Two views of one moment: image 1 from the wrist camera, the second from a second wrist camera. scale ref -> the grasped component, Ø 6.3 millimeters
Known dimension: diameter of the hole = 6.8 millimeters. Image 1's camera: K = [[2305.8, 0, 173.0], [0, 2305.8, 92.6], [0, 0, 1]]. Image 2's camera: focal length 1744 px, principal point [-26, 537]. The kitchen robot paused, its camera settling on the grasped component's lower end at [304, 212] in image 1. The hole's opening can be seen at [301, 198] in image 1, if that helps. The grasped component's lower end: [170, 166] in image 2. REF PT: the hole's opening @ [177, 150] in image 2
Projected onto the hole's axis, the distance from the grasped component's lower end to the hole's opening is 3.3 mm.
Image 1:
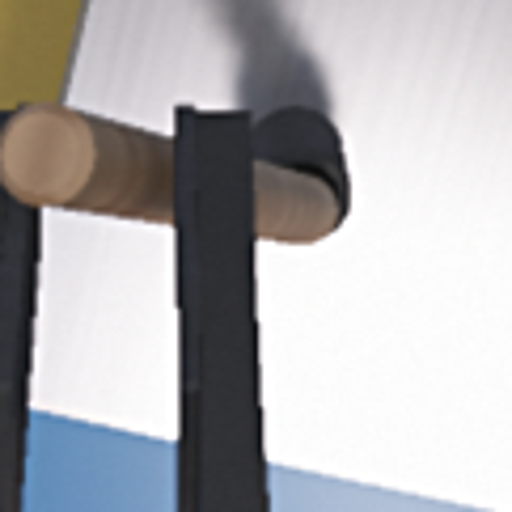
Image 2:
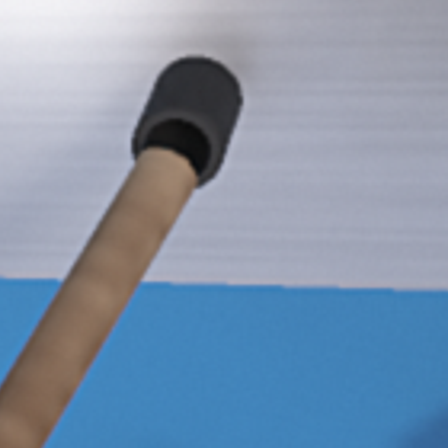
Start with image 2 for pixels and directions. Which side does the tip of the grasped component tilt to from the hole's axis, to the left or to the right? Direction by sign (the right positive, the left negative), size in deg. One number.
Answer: 8.3

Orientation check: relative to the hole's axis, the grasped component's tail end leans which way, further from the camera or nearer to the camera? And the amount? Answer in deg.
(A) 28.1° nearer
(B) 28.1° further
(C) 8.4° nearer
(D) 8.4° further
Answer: B

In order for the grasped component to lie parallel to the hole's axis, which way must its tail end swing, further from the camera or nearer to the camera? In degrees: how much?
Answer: 28.1° nearer
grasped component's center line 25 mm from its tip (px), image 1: [225, 194]
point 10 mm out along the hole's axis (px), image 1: [308, 240]
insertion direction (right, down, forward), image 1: [0.00, -0.31, 0.95]
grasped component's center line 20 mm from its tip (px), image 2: [75, 326]
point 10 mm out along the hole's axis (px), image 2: [158, 199]
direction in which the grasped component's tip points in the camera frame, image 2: [0.48, -0.81, 0.33]
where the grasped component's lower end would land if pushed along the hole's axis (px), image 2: [177, 150]
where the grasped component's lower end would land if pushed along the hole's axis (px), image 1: [301, 198]
